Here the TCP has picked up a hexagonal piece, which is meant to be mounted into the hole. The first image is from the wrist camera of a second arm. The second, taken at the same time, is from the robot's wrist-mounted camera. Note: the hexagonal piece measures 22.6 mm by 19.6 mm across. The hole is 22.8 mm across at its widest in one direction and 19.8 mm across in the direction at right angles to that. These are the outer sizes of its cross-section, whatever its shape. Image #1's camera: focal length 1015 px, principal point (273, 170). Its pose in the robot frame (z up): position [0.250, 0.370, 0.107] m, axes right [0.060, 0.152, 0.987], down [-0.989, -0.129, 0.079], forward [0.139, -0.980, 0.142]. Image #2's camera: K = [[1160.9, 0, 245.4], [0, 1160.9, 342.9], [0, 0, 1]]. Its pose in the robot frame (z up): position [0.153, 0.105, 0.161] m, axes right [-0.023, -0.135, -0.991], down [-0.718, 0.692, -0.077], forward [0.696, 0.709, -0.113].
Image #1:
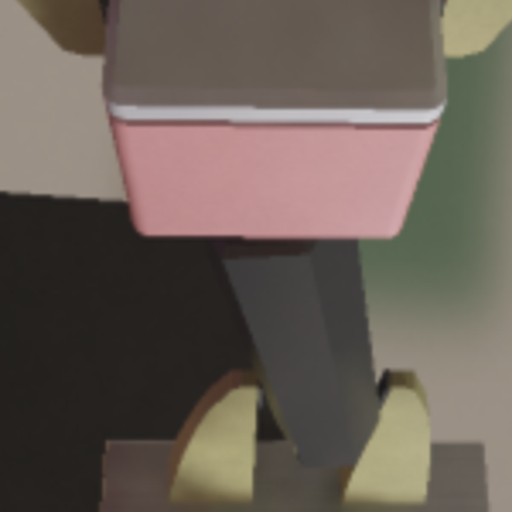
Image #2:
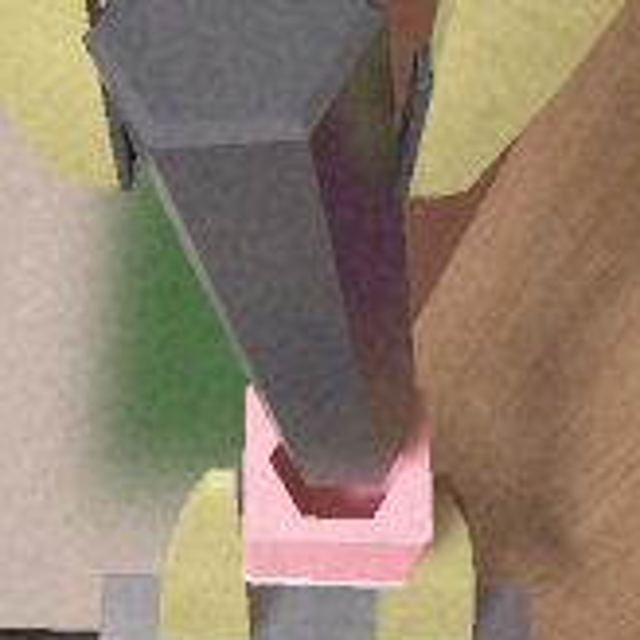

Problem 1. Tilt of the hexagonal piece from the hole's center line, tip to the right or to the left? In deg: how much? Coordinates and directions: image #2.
Right, 8 degrees
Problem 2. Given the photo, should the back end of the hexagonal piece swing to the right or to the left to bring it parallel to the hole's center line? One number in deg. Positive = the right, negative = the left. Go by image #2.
8
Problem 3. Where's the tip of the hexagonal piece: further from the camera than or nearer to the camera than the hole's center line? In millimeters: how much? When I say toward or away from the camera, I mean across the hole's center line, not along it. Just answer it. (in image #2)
0 mm
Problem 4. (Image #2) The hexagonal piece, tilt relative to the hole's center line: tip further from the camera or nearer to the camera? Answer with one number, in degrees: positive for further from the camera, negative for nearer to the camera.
7
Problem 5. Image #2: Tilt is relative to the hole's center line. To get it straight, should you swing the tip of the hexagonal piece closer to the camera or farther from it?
closer
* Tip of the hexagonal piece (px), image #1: (265, 186)
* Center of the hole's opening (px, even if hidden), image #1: (267, 129)
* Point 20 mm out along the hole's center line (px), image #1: (264, 200)
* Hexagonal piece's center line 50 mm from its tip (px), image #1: (304, 331)
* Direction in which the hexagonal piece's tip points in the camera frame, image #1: [-0.13, -0.52, -0.85]
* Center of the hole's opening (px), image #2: (337, 460)
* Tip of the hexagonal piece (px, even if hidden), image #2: (344, 424)
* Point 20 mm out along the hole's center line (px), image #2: (346, 415)
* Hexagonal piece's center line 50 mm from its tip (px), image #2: (308, 297)
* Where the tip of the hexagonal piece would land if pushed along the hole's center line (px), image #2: (337, 460)
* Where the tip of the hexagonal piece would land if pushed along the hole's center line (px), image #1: (267, 128)
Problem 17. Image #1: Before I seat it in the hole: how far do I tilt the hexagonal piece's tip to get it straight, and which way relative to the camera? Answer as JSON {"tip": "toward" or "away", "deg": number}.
{"tip": "toward", "deg": 5}
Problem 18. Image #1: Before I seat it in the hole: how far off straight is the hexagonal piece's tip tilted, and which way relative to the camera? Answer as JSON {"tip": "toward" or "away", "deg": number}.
{"tip": "away", "deg": 5}
